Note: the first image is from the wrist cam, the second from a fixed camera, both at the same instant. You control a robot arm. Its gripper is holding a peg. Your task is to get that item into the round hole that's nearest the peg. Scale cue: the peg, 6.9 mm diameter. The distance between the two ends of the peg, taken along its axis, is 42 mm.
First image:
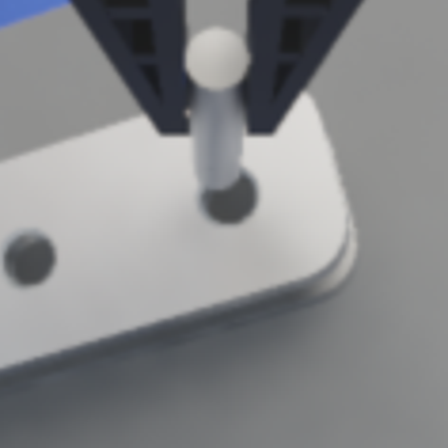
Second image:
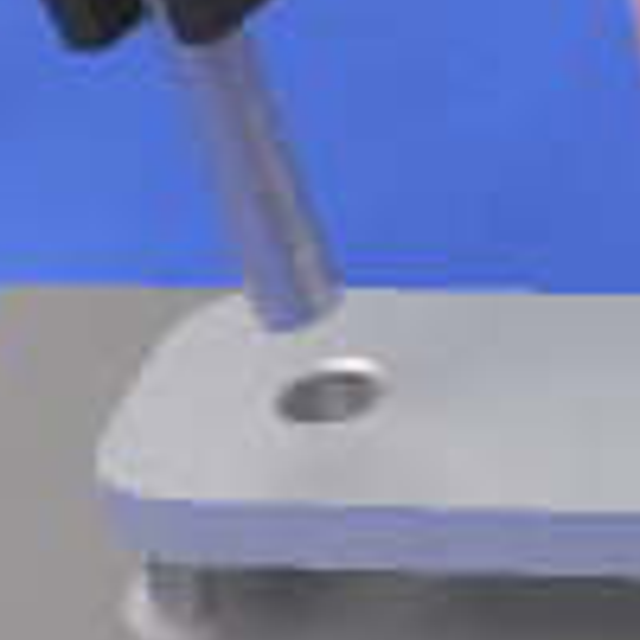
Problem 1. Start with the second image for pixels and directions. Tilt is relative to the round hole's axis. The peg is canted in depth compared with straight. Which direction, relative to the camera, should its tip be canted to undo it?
Away from the camera
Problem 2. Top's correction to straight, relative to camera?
8° toward the camera.
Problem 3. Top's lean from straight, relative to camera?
8° away from the camera.
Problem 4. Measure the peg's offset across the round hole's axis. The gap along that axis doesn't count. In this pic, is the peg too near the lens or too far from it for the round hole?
Too near
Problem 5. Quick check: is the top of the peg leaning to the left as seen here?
Yes.
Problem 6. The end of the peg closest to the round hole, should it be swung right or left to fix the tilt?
It should be swung left.
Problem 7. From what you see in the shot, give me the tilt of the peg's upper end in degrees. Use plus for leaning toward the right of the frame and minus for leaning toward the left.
-9°
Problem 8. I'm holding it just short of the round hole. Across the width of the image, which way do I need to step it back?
To the right.
